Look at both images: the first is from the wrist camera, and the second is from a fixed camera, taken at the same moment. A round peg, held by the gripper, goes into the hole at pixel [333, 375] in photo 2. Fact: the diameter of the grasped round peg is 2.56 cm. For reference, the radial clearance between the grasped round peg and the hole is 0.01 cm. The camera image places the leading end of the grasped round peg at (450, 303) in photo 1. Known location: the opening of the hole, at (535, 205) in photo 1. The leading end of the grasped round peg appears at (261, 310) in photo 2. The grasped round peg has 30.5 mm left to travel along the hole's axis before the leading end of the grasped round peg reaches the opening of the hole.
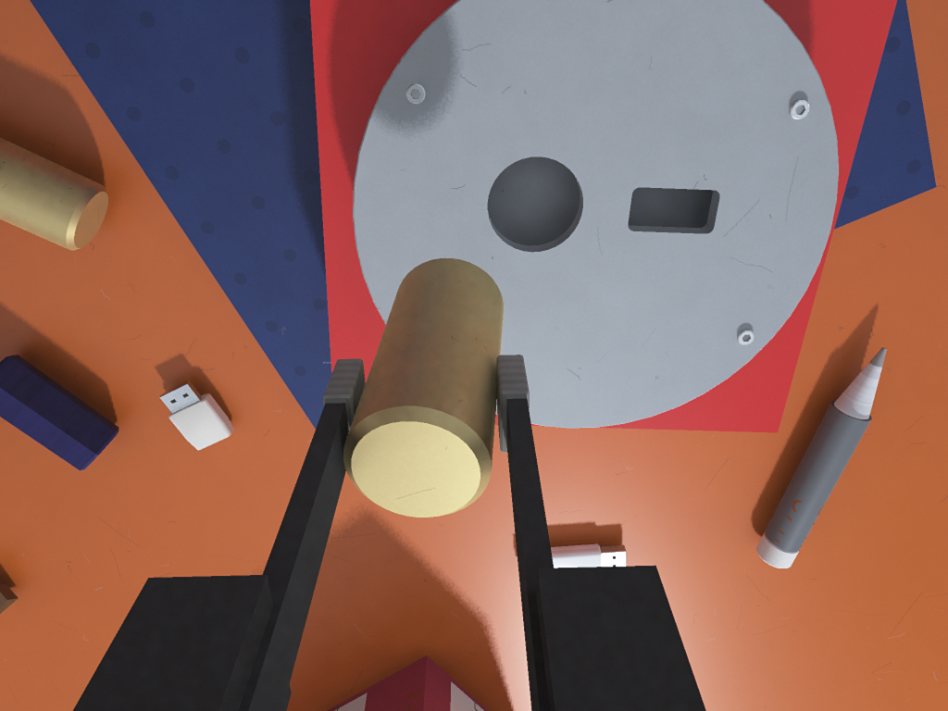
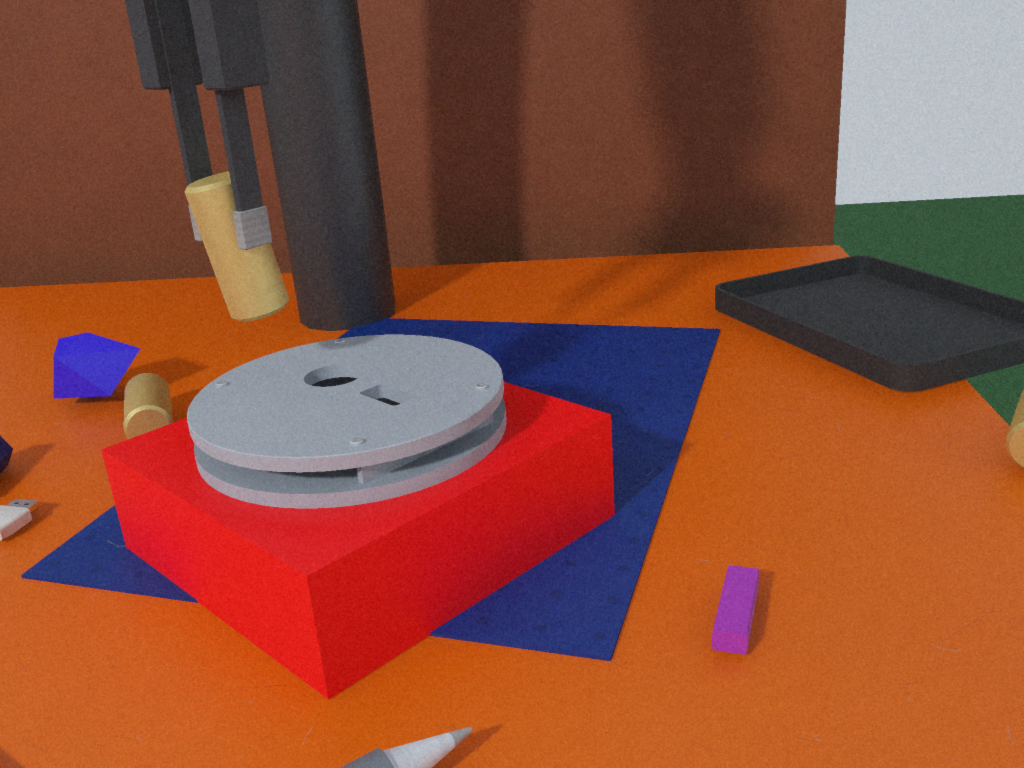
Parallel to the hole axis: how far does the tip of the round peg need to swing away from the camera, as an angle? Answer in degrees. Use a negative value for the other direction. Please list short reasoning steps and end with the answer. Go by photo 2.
If it were straight, the round peg would be seen about 74° from end-on
It's seen about 74° from end-on
Its tail end leans 74 - 74 = 0°
Answer: 0
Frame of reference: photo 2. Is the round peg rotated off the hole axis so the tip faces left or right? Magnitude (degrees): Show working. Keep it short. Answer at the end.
Tip at (261, 310)
50 mm back along its center line: (221, 197)
If it were straight, that would be at (240, 193)
The difference has a component of 19.9 px left
At about 2.53 px/mm, that's 19.9 / 2.53 = 7.9 mm
Its tail end leans asin(7.9 / 50) = 9° that way, so its tip points right
Answer: right, 9°
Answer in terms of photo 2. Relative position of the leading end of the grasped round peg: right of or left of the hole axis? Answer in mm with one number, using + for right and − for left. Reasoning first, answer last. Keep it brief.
Tip at (261, 310), hole at (333, 375)
Gap along the axis ≈ 30.5 mm
Pushed straight in, it lands at (273, 376)
Its miss has a component of 59.8 px left
Scale that way ≈ 2.33 px/mm
Offset = 59.8 / 2.33 = 25.7 mm
Answer: -25.7
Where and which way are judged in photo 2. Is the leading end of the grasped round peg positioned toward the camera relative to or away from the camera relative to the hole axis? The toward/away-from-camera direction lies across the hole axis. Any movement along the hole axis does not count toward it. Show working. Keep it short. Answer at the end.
Photo 2: tip at (261, 310), hole at (333, 375)
Photo 1: tip at (450, 303), hole at (535, 205)
Let g be the gap along the axis, d the offset away from photo 2's camera, and s the offset to the right in photo 2
s ≈ -25.6 mm
In photo 2 it looks 31.8 mm out along the axis: 0.94 g + 0.35 d + 0.01 s = 31.8
In photo 1 it looks 14.1 mm out along the axis: 0.26 g - 0.79 d - 0.55 s = 14.1
Solving: g = 30.4 mm, d = 10.0 mm
Answer: away
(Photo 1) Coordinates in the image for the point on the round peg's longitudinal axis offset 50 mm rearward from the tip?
(421, 441)
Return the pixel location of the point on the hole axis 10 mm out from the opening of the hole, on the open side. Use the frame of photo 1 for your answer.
(538, 215)
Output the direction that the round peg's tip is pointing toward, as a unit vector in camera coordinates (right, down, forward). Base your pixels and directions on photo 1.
[0.07, -0.56, 0.83]
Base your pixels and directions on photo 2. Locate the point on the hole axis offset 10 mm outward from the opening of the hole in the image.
(330, 353)
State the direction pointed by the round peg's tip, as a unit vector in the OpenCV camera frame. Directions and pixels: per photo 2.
[0.23, 0.88, 0.41]
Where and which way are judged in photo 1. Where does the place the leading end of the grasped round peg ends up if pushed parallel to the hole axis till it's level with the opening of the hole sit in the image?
(452, 262)
